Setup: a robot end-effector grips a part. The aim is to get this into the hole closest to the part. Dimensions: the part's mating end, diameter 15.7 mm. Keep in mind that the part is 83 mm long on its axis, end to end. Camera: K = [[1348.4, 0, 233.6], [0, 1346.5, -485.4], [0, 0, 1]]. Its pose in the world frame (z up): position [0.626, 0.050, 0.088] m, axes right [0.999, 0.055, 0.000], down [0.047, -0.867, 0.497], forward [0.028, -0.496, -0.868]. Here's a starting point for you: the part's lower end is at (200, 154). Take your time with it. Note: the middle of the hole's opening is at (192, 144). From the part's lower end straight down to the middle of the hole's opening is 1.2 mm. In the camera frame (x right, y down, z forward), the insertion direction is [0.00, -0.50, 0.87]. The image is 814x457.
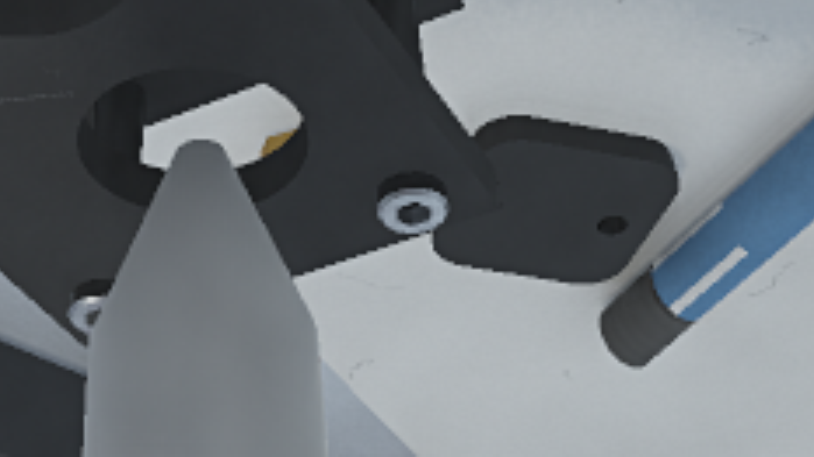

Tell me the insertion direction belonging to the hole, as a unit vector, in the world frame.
[0.00, 0.00, -1.00]
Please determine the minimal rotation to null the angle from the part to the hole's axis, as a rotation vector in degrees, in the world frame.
[-1, -2, 0]
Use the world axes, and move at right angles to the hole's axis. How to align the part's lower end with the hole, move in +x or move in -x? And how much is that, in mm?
-x, 1 mm
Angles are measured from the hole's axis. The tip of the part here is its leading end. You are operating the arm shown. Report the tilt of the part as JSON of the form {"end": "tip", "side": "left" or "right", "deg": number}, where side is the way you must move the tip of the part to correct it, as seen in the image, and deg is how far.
{"end": "tip", "side": "right", "deg": 2}
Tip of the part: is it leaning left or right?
Left.
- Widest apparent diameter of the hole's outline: 231 px
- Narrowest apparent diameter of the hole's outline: 146 px
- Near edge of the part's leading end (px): (200, 138)
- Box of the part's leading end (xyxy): [175, 139, 225, 170]
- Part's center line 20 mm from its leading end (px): (205, 437)
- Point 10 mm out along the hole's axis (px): (189, 269)
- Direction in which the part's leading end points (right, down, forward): [-0.04, -0.51, 0.86]
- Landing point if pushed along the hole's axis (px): (200, 140)
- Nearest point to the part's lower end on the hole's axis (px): (192, 158)
